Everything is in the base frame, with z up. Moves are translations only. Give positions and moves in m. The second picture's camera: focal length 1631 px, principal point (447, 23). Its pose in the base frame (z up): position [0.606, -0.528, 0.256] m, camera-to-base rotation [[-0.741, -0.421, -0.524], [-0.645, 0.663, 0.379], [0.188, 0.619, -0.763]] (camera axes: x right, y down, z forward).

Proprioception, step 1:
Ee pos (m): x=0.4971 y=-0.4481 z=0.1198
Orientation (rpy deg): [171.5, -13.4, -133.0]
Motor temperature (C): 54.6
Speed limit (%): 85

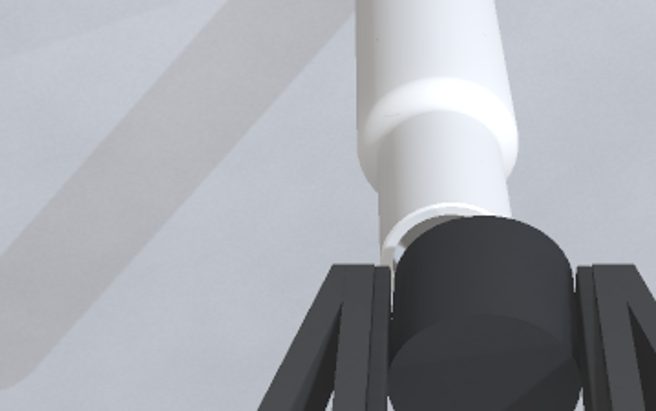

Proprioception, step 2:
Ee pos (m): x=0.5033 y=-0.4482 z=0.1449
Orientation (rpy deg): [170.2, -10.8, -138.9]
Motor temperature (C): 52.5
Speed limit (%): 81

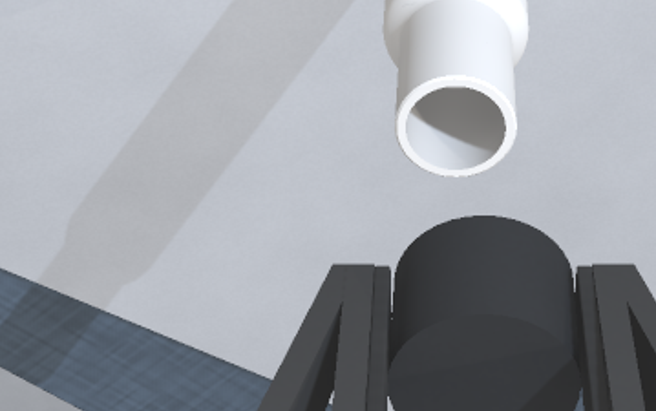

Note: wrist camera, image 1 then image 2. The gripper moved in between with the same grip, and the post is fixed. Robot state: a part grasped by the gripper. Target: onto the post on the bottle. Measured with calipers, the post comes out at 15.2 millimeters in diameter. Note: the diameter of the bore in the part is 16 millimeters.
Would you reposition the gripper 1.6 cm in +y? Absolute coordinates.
x=0.5033 y=-0.4322 z=0.1449
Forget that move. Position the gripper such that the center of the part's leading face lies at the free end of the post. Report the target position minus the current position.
x=-0.0079 y=0.0039 z=-0.0328
